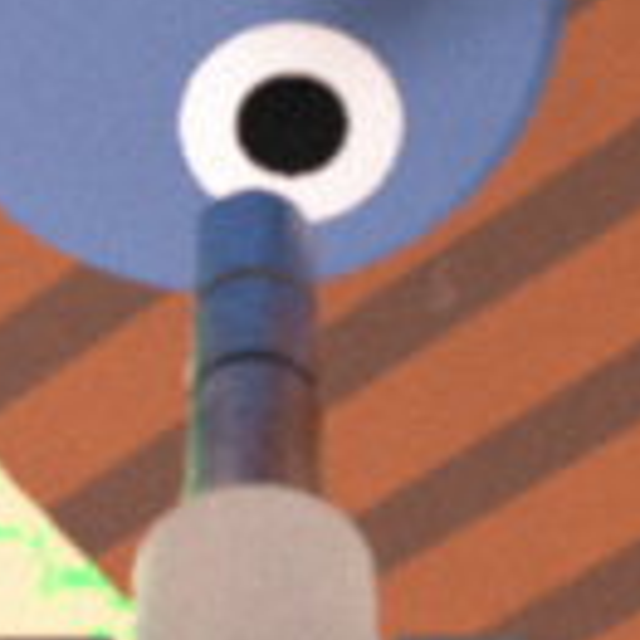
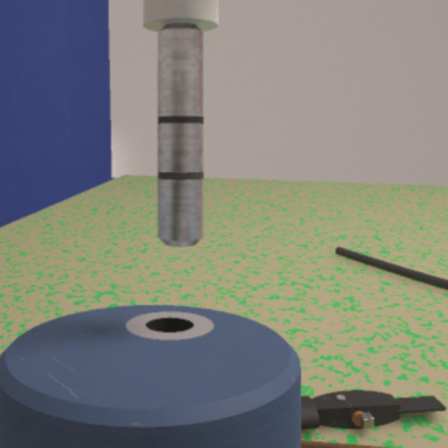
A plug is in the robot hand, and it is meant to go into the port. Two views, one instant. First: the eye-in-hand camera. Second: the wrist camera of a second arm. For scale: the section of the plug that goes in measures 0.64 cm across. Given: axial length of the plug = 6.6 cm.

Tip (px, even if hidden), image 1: (254, 230)
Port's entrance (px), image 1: (291, 125)
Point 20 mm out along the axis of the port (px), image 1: (296, 314)
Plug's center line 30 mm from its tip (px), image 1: (254, 581)
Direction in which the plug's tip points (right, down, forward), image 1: [0.00, -0.65, 0.76]
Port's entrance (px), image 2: (169, 325)
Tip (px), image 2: (180, 243)
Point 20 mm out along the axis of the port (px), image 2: (169, 182)
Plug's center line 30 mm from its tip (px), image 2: (180, 26)
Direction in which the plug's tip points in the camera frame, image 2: [0.00, 1.00, 0.00]
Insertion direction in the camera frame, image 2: [0.00, 1.00, 0.00]
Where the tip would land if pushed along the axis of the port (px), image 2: (180, 328)
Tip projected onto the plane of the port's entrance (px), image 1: (254, 125)
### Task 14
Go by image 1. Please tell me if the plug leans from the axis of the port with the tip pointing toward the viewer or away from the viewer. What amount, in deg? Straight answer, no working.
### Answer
0°
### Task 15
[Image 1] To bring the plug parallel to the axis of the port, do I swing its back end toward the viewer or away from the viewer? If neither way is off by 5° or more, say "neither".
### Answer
neither
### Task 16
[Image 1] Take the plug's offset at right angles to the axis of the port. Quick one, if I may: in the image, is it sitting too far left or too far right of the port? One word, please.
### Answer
left
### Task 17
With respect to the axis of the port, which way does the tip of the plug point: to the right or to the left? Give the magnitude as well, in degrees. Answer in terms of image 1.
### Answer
0°
